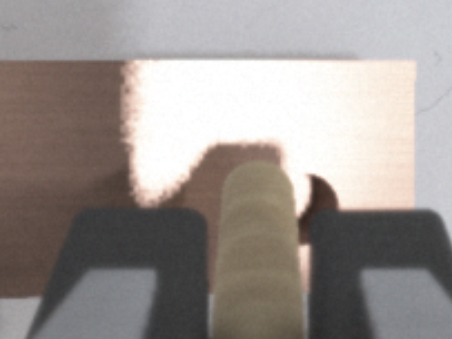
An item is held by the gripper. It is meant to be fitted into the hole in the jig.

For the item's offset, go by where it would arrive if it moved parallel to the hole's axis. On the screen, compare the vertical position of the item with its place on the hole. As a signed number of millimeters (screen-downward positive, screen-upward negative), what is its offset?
-3.5 mm
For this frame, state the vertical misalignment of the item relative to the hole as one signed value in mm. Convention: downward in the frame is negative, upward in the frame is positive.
+3.5 mm
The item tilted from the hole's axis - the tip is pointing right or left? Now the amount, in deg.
7 deg right
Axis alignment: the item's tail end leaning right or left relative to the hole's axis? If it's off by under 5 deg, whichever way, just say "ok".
left
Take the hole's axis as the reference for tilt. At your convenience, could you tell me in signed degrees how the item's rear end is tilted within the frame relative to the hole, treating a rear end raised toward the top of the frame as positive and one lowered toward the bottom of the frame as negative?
-14°
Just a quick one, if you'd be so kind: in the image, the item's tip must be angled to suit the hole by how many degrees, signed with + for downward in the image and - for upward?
+14°
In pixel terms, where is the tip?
x=258, y=195
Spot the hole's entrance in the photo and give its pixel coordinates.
x=303, y=209
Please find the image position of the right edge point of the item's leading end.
x=295, y=196
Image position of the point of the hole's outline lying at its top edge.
x=303, y=172
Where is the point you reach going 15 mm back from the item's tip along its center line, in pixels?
x=258, y=258
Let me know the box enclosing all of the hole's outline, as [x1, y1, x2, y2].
[266, 172, 339, 245]
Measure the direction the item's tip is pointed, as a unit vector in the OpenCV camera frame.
[-0.02, -0.30, 0.95]
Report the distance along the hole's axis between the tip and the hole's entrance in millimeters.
Can't tell exactly when looking along the axis: probably 9 to 24 mm. A look from the side would help.
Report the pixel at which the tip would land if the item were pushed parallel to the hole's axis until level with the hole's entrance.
x=238, y=177
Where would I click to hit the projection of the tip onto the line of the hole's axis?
x=333, y=231
